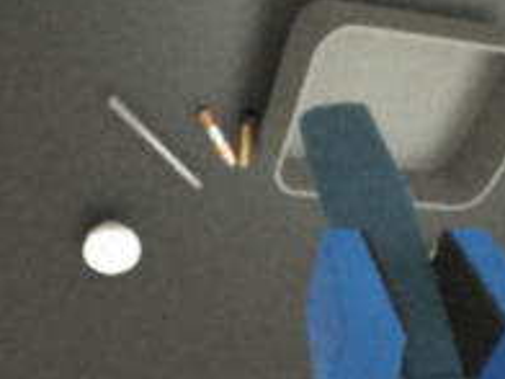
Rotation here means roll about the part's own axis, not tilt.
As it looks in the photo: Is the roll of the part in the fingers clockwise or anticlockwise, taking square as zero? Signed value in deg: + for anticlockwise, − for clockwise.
10
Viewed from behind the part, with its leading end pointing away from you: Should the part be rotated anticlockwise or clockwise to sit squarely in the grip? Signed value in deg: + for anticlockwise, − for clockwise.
-10
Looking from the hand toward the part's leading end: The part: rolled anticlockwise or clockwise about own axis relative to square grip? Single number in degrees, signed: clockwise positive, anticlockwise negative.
-10
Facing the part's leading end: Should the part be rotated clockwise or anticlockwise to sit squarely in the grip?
Anticlockwise
